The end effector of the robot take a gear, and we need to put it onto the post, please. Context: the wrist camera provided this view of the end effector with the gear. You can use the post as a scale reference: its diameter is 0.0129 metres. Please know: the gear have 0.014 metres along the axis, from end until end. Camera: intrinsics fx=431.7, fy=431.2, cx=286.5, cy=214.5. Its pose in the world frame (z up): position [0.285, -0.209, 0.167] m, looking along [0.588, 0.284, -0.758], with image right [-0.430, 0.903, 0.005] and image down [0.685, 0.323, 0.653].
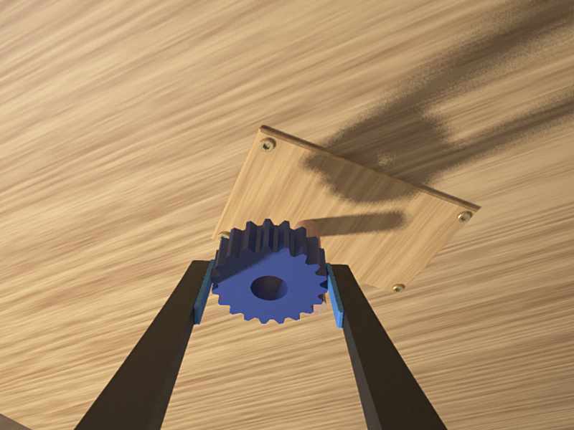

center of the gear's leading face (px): (270, 260)
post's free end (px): (311, 306)
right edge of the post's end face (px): (326, 306)
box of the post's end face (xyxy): [296, 297, 326, 316]
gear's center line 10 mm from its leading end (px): (269, 280)
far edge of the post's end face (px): (311, 316)
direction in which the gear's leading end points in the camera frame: [0.01, -0.64, 0.77]
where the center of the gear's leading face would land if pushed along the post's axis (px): (270, 259)
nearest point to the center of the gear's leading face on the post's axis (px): (311, 308)
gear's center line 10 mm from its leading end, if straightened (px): (270, 280)
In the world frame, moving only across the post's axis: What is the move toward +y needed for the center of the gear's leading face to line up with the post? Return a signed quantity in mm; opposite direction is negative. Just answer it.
27.8
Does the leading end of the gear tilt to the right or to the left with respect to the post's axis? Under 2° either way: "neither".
neither
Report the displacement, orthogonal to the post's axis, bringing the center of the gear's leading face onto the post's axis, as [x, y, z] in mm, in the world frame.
[19.8, 27.8, 0.0]
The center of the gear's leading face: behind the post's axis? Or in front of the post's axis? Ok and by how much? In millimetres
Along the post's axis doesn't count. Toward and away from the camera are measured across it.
30.1 mm in front
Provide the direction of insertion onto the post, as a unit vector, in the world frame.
[0.00, 0.00, -1.00]
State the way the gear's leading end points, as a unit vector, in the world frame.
[0.01, 0.03, -1.00]
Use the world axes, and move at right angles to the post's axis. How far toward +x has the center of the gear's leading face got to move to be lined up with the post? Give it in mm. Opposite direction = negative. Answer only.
19.8
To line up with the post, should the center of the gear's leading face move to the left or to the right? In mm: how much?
16.0 mm right
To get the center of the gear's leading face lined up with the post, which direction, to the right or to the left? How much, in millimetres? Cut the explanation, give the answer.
16.0 mm right
